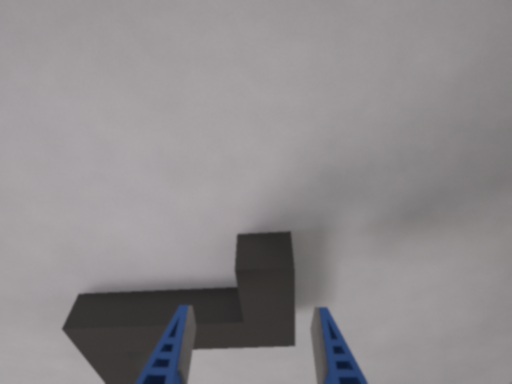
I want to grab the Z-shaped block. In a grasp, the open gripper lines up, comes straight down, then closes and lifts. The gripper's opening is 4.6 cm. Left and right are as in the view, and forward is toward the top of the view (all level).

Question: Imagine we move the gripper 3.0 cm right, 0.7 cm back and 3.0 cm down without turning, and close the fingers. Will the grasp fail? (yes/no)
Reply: yes

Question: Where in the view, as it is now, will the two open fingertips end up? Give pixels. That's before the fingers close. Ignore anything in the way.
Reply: (268, 267) and (365, 268)
